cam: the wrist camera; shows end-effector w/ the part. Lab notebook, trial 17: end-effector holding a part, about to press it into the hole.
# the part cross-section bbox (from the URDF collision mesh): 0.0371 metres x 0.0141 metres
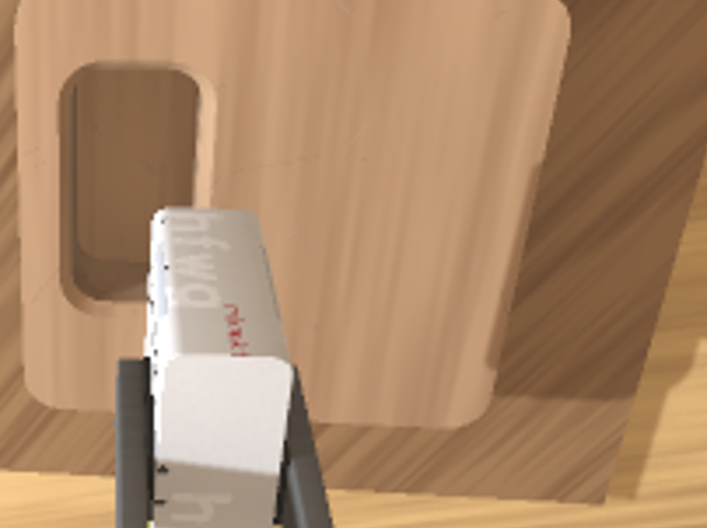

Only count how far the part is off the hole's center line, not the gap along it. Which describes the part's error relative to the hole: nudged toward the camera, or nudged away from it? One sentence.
It's nudged away from the camera.
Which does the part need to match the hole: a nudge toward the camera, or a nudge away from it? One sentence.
It needs a nudge toward the camera.
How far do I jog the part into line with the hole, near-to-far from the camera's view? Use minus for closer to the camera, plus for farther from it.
-3.8 mm
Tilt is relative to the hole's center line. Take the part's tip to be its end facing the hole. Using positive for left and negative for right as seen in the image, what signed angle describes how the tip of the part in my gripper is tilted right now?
2°
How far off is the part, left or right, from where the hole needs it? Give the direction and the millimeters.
9.2 mm right
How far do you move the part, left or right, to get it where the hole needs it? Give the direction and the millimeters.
9.2 mm left
